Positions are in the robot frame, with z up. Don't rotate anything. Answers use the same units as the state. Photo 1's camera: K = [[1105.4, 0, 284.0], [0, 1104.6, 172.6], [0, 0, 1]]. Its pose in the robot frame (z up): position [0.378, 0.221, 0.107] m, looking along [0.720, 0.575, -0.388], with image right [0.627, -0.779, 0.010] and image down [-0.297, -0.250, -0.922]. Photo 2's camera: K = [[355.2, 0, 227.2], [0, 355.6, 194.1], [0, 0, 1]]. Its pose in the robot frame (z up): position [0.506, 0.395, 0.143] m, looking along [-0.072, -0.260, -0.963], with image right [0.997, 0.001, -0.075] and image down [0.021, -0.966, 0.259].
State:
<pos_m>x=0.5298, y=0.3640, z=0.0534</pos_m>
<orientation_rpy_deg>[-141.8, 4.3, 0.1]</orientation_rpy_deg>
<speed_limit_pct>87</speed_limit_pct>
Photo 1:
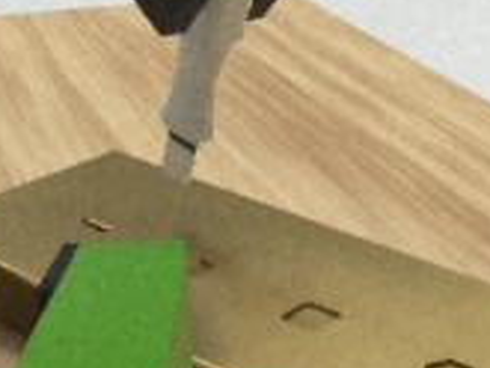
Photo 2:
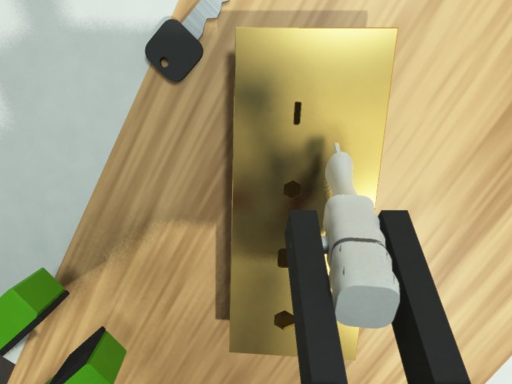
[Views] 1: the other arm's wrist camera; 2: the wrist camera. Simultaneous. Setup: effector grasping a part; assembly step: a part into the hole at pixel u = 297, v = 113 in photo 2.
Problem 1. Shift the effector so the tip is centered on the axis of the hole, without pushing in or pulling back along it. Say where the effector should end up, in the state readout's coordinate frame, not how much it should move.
x=0.5170, y=0.3762, z=0.0534
